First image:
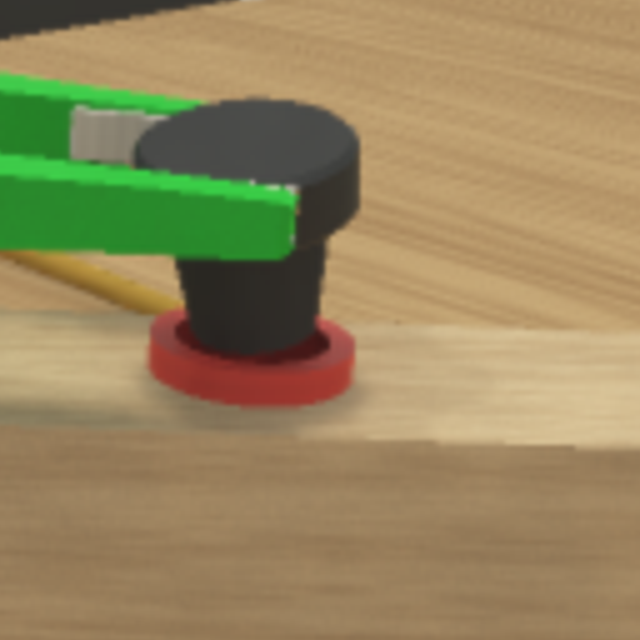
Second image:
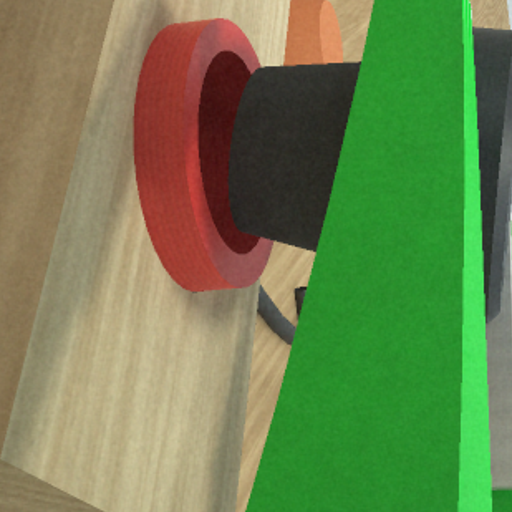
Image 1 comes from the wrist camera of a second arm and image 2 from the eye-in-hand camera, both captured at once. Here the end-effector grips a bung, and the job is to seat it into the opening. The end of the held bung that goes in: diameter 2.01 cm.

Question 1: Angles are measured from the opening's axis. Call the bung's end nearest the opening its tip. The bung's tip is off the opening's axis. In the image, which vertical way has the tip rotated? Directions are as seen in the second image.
Up
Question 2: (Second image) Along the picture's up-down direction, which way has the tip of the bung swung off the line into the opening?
Upward
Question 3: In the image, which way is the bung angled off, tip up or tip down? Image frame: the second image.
Tip up
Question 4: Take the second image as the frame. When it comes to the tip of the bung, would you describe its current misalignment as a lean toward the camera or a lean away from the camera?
Toward
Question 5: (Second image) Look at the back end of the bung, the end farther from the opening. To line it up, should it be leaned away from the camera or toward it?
Toward it
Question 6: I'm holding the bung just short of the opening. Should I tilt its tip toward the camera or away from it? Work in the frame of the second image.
Away from the camera.
